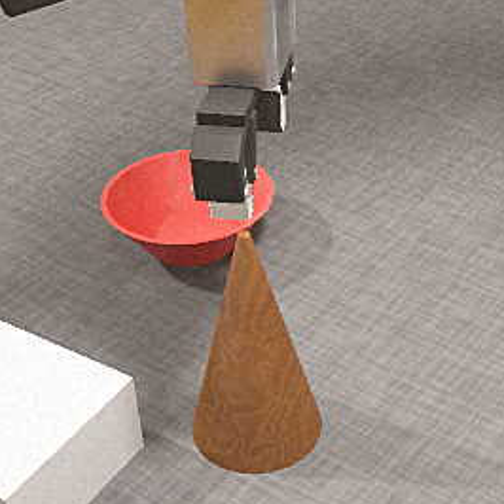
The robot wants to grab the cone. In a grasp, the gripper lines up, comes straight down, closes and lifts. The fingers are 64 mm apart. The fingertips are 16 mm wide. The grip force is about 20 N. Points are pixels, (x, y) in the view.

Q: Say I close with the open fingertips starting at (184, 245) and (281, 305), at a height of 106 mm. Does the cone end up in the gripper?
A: No.
